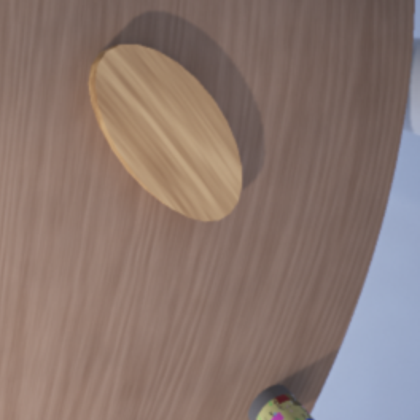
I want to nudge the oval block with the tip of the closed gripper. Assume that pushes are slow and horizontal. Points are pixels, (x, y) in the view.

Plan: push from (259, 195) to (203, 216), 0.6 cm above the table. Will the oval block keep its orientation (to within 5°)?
No.

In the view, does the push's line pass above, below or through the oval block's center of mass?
Below it

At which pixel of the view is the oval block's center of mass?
(170, 135)

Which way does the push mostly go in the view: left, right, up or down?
left
